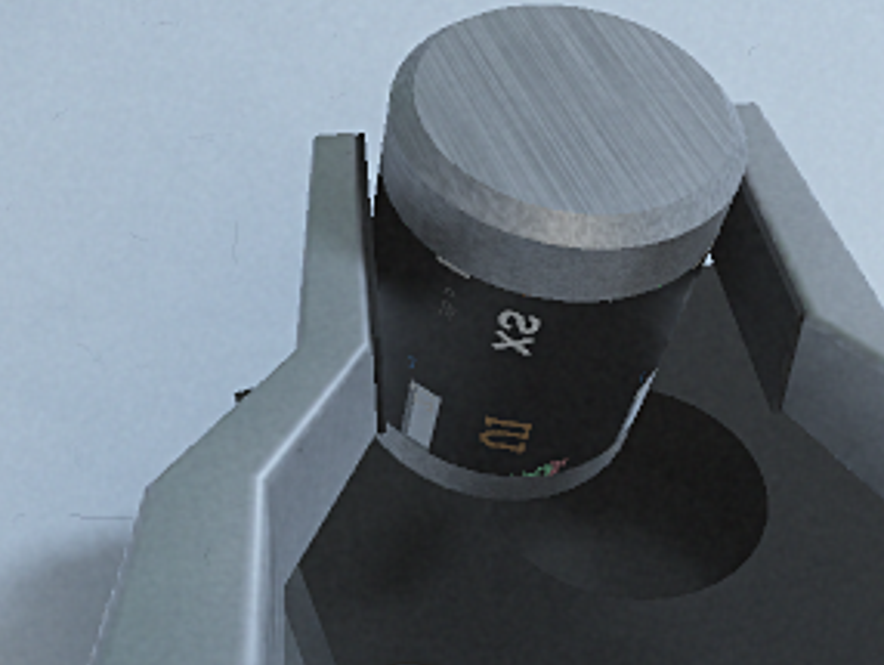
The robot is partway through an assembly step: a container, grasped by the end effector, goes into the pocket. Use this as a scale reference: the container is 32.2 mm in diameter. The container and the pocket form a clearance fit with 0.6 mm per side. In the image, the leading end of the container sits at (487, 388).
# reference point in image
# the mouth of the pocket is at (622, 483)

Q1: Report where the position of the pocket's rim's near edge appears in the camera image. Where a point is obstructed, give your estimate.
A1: (618, 597)

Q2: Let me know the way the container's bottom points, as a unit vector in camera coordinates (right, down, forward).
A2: [-0.02, 0.65, 0.76]

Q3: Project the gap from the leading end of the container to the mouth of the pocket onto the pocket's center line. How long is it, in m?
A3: 0.016 m

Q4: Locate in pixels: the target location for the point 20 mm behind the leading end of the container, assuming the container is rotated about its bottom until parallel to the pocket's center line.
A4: (491, 257)

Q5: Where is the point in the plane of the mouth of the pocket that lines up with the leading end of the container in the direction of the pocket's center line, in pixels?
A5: (485, 478)

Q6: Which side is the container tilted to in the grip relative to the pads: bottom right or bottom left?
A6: left

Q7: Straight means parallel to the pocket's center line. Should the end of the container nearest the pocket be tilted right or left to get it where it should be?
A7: right

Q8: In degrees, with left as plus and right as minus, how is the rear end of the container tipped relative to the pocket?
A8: -9°

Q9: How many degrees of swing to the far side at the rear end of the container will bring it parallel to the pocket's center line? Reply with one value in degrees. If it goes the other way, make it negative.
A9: 6
